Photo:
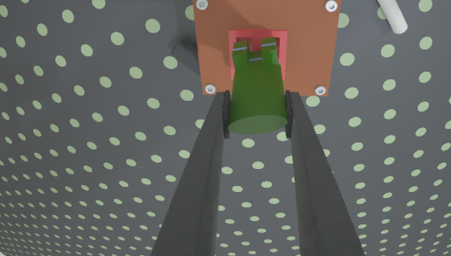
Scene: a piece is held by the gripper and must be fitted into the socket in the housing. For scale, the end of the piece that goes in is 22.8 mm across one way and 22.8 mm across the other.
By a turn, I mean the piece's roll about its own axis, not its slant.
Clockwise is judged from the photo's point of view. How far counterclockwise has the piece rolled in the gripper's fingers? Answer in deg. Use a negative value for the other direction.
9

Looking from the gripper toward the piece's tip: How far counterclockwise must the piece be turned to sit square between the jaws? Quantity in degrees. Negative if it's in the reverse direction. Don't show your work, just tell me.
-9
